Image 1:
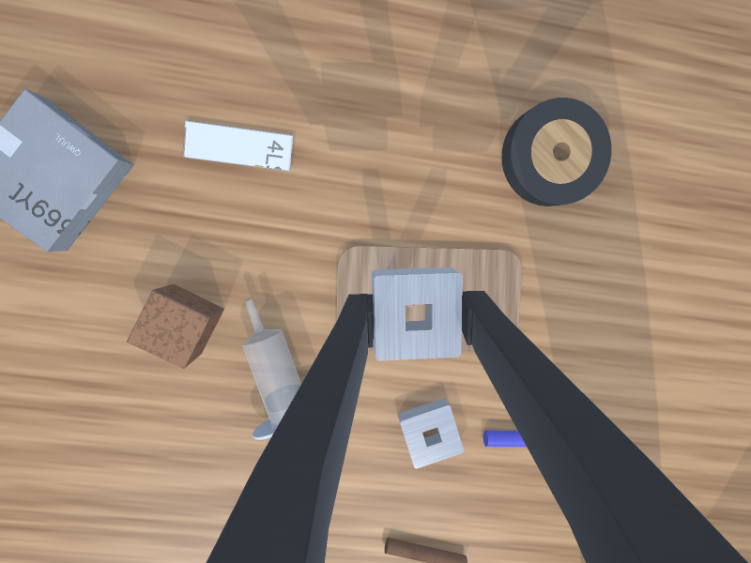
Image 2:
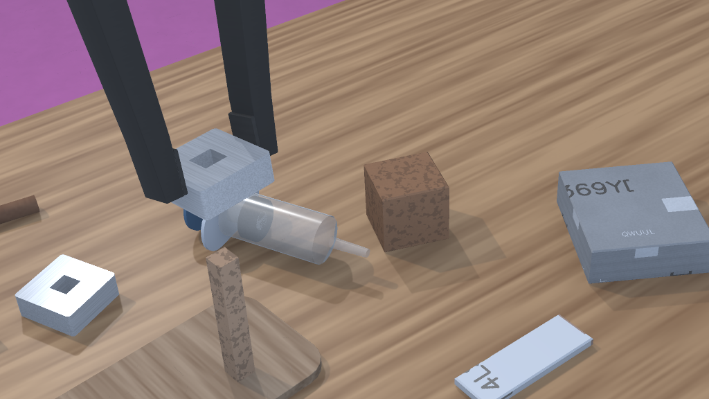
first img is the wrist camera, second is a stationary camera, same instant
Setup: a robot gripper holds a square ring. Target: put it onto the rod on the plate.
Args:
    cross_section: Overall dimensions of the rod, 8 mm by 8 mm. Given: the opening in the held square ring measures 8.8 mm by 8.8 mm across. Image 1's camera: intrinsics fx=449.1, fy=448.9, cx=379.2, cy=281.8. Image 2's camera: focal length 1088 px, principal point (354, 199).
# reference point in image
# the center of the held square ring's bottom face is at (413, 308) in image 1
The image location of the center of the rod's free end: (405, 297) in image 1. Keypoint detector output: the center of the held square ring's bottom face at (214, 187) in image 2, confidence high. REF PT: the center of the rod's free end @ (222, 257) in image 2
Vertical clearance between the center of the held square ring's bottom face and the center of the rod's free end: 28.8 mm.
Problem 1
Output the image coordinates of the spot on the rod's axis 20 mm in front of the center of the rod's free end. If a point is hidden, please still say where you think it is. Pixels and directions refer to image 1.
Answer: (413, 305)
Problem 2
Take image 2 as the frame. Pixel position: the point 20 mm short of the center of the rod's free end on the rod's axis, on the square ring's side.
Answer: (214, 210)
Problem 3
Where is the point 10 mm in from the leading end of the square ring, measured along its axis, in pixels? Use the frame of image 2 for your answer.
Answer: (208, 160)
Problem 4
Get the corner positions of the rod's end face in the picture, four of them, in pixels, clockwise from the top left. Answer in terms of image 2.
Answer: (205, 257), (224, 246), (238, 257), (219, 268)
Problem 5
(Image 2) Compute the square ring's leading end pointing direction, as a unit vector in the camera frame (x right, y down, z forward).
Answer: [0.12, 0.84, 0.53]
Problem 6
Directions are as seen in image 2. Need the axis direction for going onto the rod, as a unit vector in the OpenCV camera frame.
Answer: [0.05, 0.80, 0.60]
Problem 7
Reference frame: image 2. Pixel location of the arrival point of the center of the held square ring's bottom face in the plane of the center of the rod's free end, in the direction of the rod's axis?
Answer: (225, 255)
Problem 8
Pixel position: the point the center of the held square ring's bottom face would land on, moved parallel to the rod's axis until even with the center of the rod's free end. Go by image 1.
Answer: (402, 297)
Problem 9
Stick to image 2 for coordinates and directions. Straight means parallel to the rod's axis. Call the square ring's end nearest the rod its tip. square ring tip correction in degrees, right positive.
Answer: -3.2
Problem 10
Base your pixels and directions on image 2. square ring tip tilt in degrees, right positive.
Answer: 3.2
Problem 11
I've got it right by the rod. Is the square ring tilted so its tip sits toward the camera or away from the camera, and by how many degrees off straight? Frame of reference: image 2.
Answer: Tip toward the camera, 5.0°
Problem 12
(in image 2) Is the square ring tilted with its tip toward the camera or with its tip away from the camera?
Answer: It's tilted 5.0° with its tip toward the camera.
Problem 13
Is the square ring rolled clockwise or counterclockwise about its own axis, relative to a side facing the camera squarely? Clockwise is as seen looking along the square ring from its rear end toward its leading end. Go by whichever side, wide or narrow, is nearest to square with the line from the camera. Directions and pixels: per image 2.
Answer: Counterclockwise
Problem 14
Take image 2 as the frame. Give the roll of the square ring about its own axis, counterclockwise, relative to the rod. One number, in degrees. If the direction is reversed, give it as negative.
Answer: 3.2
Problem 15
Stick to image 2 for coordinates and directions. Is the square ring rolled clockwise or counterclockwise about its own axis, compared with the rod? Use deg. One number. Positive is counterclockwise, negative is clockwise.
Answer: 3.2
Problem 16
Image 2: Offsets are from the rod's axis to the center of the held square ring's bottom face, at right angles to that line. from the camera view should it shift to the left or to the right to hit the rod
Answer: to the left
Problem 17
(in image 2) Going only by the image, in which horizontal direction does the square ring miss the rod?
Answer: Rightward
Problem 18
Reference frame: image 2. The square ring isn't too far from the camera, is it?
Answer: Yes, it is.
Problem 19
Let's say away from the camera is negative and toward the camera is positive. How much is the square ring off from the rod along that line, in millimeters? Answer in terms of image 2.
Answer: -0.7 mm
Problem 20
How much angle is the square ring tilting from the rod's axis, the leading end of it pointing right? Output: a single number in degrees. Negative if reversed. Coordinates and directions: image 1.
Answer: 0.0
